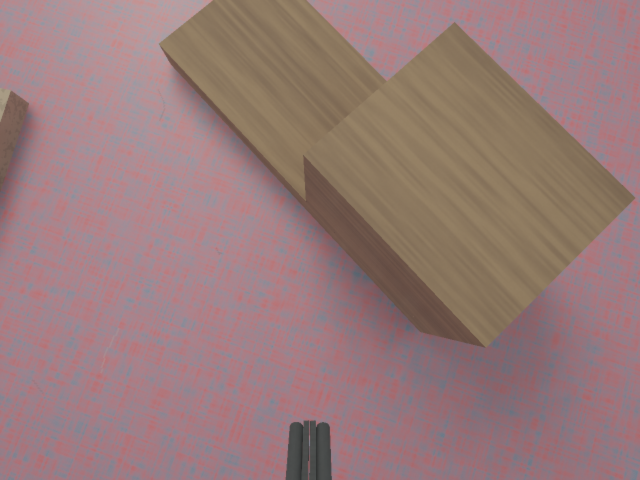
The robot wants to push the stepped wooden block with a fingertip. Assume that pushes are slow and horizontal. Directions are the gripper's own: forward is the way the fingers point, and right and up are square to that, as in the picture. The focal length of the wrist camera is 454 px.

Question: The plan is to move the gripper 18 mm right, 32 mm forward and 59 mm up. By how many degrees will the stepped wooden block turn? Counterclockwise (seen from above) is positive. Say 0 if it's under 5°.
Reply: 0

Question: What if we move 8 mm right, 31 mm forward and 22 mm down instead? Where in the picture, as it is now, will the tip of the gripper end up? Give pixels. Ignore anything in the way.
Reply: [331, 415]

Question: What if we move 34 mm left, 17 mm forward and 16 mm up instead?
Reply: [201, 349]
